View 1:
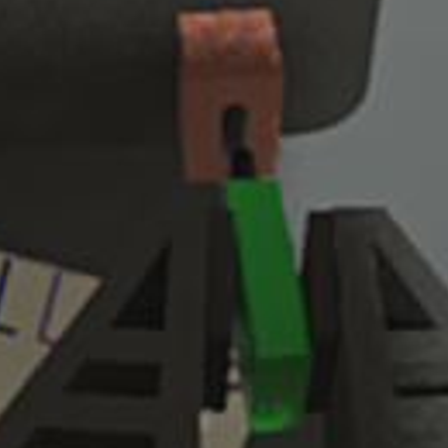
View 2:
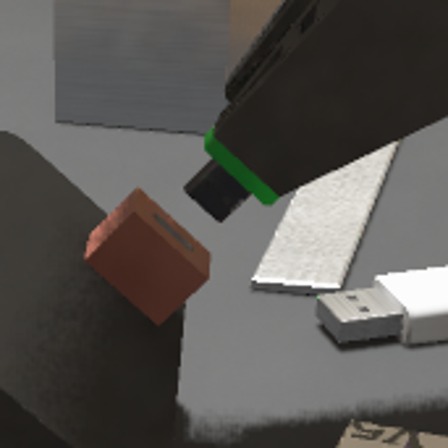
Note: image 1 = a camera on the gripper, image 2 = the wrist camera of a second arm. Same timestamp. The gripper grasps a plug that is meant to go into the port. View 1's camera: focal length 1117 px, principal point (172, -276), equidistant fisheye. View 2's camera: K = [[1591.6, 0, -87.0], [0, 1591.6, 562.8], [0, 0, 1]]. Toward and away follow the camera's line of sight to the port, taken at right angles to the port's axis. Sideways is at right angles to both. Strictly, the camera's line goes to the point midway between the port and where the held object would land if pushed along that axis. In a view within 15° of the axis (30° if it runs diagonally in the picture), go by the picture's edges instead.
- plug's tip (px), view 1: (240, 172)
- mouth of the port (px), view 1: (233, 131)
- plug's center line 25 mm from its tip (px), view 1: (274, 368)
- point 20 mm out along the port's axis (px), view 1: (257, 275)
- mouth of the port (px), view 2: (173, 232)
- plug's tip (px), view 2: (202, 205)
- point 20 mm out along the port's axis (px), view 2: (269, 140)
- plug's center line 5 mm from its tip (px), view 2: (225, 182)
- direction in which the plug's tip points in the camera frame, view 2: [-0.62, 0.58, 0.53]
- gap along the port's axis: 6 mm
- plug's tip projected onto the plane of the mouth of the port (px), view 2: (173, 232)
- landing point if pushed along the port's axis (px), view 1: (233, 131)
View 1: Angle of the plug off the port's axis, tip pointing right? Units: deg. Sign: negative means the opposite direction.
-0.2
